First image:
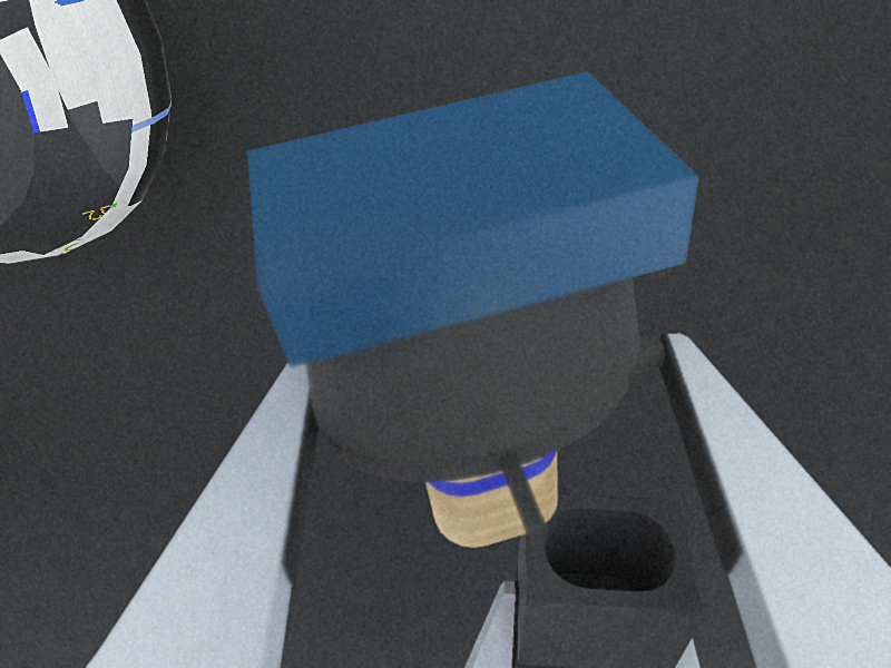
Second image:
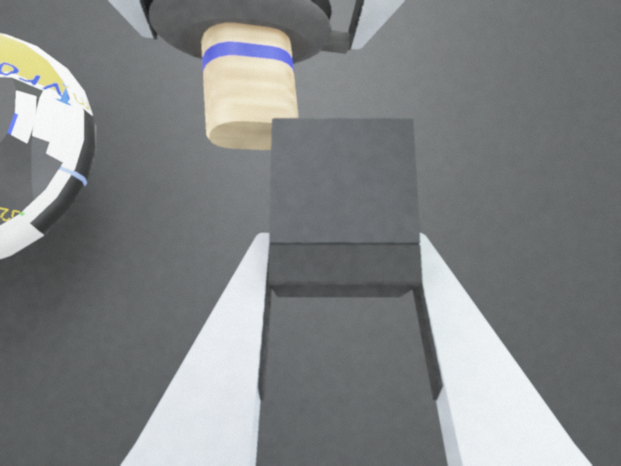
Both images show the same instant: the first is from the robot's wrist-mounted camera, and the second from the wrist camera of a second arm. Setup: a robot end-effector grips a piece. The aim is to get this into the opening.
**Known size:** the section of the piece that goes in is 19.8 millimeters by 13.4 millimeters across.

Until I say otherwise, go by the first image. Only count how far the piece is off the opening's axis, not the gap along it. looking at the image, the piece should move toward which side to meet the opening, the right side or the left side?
the right side

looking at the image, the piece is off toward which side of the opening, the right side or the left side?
the left side

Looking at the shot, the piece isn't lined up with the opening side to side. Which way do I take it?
Right

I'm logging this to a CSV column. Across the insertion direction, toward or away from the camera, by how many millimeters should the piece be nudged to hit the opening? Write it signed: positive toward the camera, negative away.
1.4

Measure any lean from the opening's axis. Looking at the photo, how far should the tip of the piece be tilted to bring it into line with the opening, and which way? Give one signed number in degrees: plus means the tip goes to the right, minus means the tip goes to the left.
-6°

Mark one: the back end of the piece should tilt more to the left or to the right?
right

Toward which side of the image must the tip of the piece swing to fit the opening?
Left

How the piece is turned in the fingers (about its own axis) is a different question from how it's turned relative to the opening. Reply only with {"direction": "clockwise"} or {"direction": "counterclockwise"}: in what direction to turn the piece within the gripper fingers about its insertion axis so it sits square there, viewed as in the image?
{"direction": "clockwise"}

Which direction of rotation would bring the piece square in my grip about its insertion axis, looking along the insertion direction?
Clockwise

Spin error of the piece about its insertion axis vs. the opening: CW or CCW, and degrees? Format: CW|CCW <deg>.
CCW 18

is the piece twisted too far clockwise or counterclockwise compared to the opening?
counterclockwise
